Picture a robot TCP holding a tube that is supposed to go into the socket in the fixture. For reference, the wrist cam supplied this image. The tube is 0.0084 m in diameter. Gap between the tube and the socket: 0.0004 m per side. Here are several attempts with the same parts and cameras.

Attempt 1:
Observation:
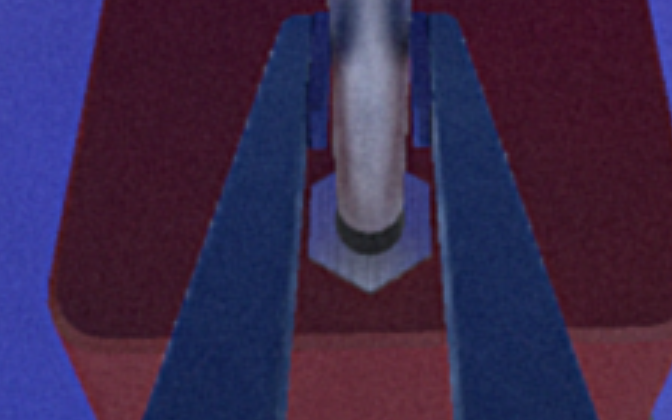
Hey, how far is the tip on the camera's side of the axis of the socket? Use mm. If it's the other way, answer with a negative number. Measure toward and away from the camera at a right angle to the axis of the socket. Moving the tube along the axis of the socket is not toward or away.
0.0
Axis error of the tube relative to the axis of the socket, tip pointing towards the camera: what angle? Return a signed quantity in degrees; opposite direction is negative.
0
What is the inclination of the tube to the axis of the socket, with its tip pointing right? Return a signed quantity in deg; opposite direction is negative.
0
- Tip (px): x=370, y=198
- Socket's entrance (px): x=370, y=219
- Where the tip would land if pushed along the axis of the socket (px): x=370, y=219

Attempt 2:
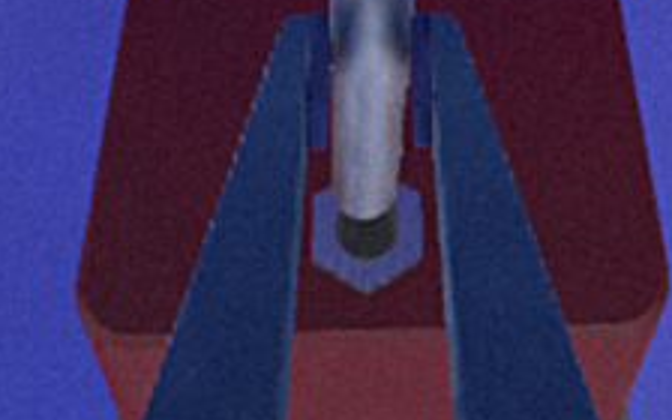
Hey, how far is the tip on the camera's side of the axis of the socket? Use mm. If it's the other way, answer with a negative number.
4.6
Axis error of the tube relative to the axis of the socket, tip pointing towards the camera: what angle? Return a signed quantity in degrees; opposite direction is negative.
-3
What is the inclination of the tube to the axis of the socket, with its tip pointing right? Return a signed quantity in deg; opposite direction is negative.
-1
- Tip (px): x=364, y=184
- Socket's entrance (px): x=367, y=226
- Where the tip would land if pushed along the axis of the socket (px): x=364, y=259

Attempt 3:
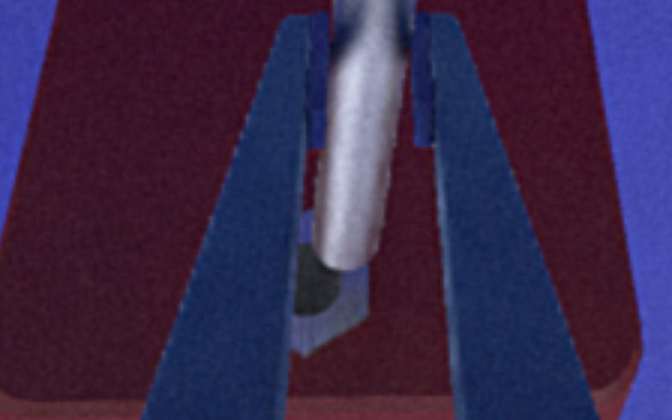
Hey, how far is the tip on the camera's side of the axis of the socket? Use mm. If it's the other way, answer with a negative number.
-0.2
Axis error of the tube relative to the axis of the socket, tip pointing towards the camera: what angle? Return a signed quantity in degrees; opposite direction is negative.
6
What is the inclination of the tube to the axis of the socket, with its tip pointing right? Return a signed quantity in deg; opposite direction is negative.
-4
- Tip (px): x=345, y=236
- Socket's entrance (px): x=306, y=278
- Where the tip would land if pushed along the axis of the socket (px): x=344, y=275

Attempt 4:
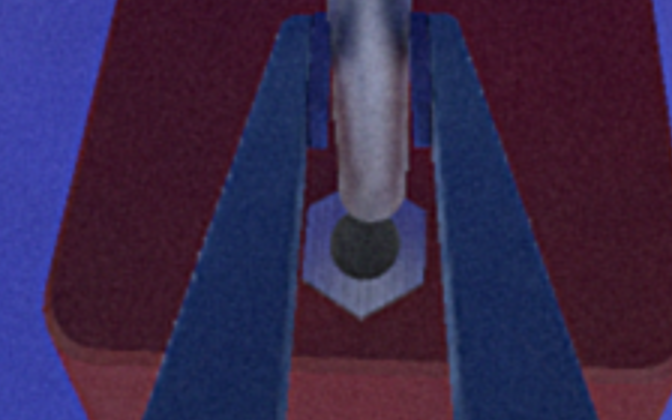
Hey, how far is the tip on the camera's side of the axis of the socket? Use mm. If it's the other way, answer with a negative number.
-3.3
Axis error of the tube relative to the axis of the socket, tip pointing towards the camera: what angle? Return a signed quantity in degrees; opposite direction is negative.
-2
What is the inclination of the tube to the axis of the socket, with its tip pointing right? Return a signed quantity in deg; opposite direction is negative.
0
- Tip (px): x=372, y=187
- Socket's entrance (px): x=364, y=243
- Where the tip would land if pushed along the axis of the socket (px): x=372, y=217

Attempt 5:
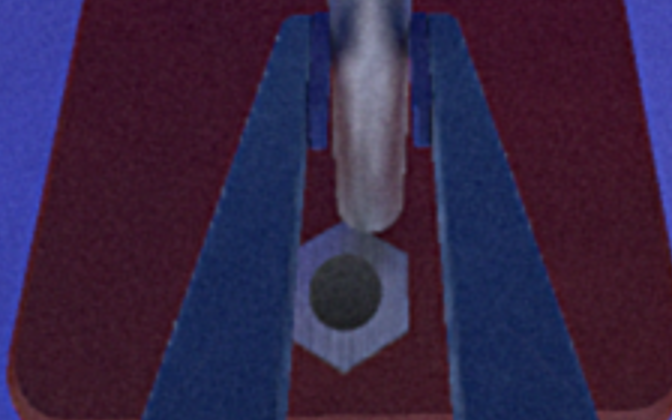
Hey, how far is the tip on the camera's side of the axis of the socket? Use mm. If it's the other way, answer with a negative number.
-8.6
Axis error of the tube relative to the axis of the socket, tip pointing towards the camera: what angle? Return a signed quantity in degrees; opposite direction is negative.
0
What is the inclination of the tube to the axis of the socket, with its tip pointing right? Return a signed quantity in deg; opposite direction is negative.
1
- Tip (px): x=370, y=198
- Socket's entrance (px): x=345, y=291
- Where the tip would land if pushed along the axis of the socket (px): x=368, y=222

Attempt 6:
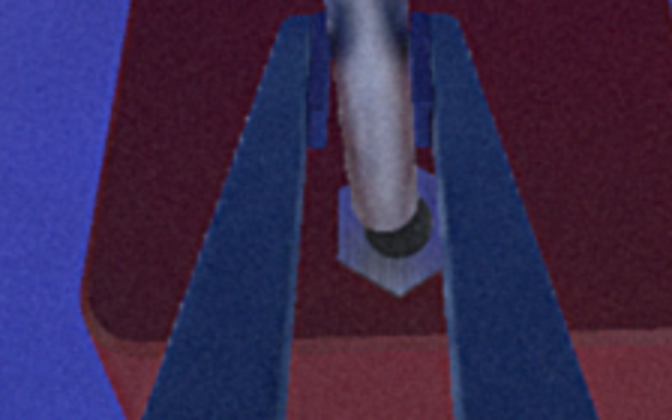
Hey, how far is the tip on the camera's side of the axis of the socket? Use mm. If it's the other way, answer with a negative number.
0.2
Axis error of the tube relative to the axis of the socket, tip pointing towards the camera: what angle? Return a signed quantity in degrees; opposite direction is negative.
0
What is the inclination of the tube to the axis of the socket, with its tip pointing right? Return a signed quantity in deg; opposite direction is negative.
2
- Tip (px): x=384, y=197
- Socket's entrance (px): x=397, y=222
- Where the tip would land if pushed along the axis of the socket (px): x=384, y=223
